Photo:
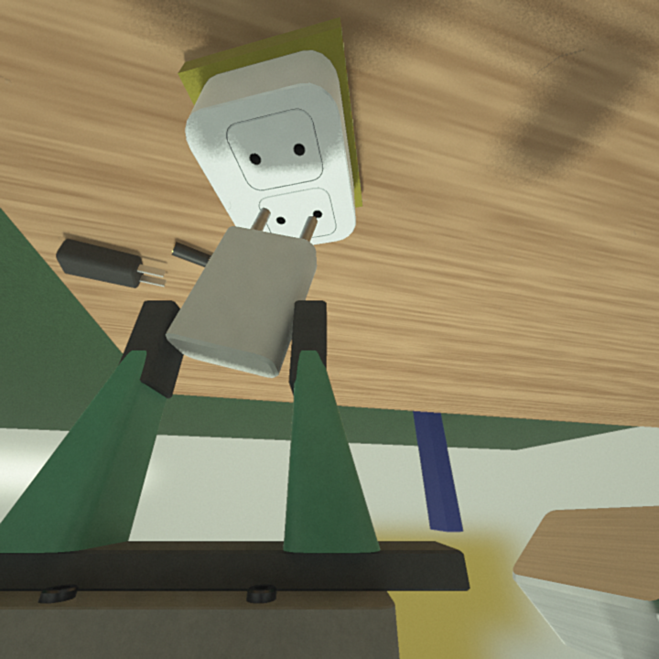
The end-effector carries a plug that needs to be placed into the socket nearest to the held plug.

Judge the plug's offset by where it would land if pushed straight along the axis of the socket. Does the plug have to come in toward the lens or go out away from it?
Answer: in

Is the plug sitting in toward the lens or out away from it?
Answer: out

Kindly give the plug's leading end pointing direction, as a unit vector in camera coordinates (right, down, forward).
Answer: [0.25, -0.85, 0.46]

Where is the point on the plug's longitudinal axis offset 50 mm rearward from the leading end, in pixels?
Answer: (238, 324)

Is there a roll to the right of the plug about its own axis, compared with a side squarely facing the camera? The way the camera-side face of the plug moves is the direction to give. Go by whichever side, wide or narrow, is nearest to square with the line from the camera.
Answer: no

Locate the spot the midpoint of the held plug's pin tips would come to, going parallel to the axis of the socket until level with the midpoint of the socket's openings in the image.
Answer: (293, 174)

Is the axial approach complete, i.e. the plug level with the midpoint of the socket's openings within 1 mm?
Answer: no

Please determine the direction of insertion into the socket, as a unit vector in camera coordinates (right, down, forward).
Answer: [0.00, -0.86, 0.51]

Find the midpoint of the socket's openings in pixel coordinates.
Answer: (277, 154)

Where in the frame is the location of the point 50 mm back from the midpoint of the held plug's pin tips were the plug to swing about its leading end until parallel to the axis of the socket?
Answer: (277, 325)

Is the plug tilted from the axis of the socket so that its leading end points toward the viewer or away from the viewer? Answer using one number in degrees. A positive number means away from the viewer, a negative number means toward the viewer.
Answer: -6

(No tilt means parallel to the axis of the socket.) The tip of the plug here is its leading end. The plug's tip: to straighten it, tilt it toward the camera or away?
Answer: Away, by 6°.

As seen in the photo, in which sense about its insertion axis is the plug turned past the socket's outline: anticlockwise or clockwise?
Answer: clockwise

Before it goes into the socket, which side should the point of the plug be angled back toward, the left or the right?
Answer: It should be angled back toward the left.

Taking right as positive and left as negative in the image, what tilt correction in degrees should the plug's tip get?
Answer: -13°

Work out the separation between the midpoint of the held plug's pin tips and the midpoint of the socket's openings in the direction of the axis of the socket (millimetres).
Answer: 26.7 mm

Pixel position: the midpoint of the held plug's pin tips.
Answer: (289, 215)
